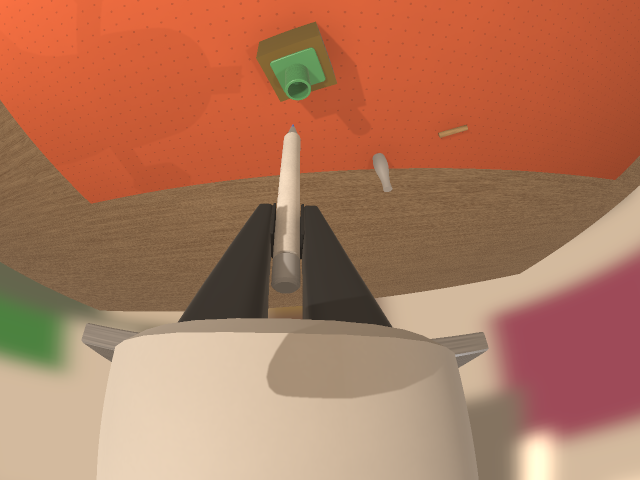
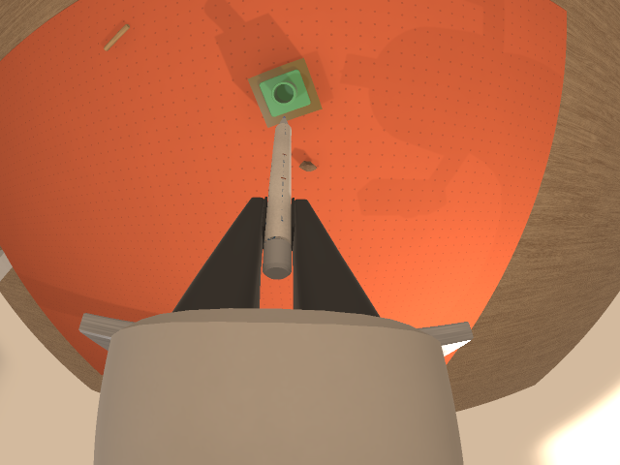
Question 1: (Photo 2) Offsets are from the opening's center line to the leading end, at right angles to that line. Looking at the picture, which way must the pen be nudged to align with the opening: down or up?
Up
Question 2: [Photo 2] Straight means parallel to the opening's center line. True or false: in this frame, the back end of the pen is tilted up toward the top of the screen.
False
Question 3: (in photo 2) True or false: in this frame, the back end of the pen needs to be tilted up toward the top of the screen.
True
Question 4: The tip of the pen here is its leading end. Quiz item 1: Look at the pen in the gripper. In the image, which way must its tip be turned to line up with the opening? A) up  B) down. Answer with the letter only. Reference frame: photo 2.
B
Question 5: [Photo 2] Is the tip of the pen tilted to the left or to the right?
The tip is tilted to the left.
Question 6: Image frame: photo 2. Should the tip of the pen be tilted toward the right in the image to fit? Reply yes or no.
yes
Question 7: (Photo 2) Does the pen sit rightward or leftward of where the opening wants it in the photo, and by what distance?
Rightward, 5.3 mm
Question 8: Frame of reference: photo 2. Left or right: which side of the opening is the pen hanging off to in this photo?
right
